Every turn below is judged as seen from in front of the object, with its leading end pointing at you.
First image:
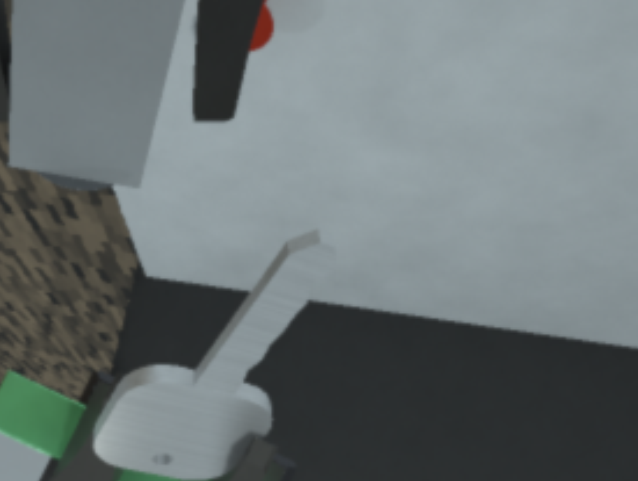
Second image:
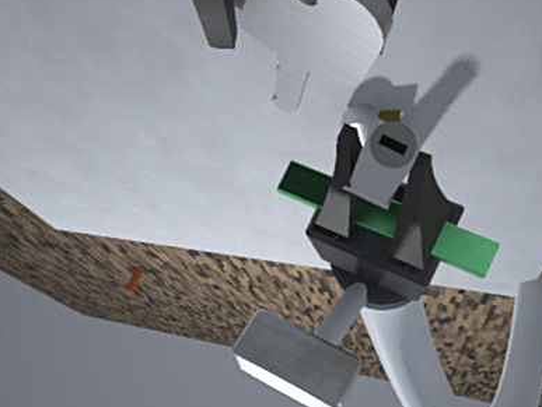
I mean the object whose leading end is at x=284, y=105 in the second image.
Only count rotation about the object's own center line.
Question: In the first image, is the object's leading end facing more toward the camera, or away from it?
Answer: Toward
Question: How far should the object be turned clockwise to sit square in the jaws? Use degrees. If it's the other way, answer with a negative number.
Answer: +22.9
